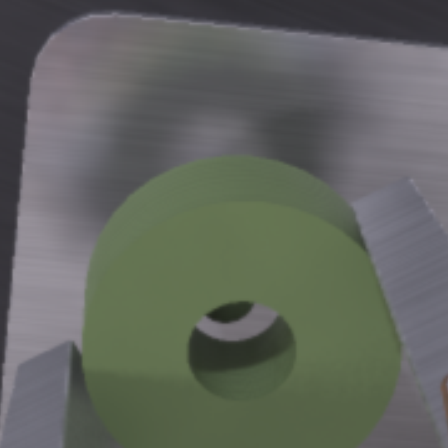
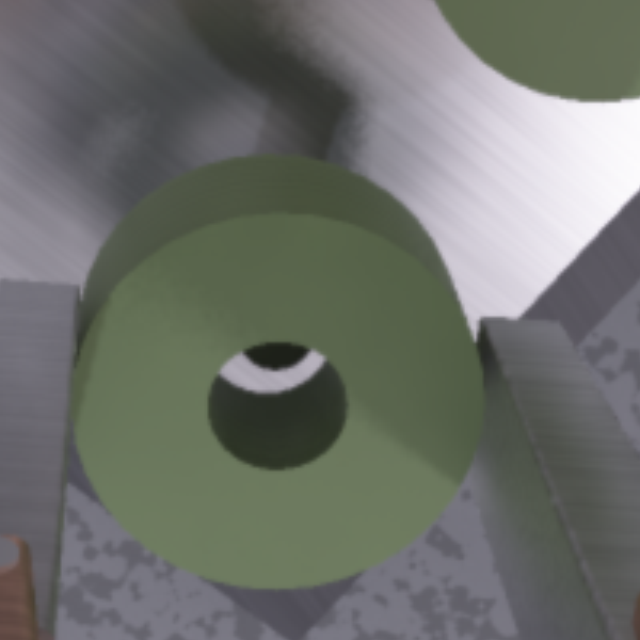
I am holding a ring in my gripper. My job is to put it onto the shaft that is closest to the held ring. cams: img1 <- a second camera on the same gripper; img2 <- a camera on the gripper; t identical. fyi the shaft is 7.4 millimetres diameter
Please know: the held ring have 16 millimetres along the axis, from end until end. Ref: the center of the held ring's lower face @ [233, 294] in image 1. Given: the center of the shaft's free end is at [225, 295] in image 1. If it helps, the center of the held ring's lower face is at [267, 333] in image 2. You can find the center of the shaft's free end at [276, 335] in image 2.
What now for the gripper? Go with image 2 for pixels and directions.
It's lined up and straight, so push it straight on.
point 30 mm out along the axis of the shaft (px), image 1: [241, 412]
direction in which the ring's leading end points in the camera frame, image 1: [0.00, -0.29, 0.96]
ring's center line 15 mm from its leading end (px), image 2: [277, 402]
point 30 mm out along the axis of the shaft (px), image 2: [300, 485]
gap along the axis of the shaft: 0.0 cm
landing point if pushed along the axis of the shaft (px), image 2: [267, 332]
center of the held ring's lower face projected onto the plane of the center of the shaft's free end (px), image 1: [233, 294]
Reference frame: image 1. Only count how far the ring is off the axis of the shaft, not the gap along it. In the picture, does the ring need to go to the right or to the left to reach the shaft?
It needs to go to the left.
